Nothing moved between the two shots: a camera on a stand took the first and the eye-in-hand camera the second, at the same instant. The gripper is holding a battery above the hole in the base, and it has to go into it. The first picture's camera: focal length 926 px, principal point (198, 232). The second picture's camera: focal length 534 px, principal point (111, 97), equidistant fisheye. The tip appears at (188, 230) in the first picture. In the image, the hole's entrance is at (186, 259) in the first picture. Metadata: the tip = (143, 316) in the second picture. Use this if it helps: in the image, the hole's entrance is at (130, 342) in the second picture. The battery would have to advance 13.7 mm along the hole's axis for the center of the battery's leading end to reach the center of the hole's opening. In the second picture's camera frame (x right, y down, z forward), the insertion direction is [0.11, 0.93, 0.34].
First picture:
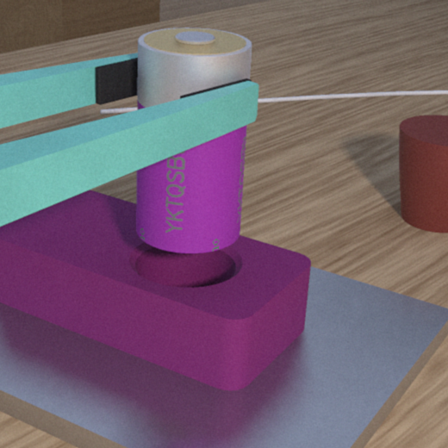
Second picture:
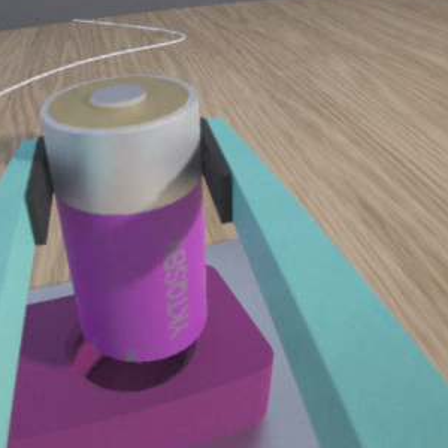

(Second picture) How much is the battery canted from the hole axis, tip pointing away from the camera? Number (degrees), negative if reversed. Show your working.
If it were straight, the battery would be seen about 46° from end-on
It's seen about 46° from end-on
Its top leans 46 - 46 = 0°
Answer: 0

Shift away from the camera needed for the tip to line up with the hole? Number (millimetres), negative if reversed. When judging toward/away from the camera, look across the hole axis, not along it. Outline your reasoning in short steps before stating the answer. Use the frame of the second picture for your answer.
The second picture: tip at (143, 316), hole at (130, 342)
The first picture: tip at (188, 230), hole at (186, 259)
Let g be the gap along the axis, d the offset away from the second picture's camera, and s the offset to the right in the second picture
s ≈ 4.5 mm
In the second picture it looks 6.3 mm out along the axis: 0.69 g + 0.72 d - 0.01 s = 6.3
In the first picture it looks 0.3 mm across the axis (right is positive): 0.68 d + 0.73 s = 0.3
Solving: g = 13.8 mm, d = -4.4 mm
Answer: 4.4
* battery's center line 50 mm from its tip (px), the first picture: (193, 77)
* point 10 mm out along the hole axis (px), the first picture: (187, 232)
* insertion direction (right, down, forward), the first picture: [-0.04, 0.90, 0.43]
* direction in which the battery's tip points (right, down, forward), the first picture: [-0.04, 0.90, 0.43]
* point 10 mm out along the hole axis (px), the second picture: (126, 317)
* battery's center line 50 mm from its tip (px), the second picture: (123, 146)
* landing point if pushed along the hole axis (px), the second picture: (147, 350)
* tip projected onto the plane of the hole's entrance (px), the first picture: (186, 268)
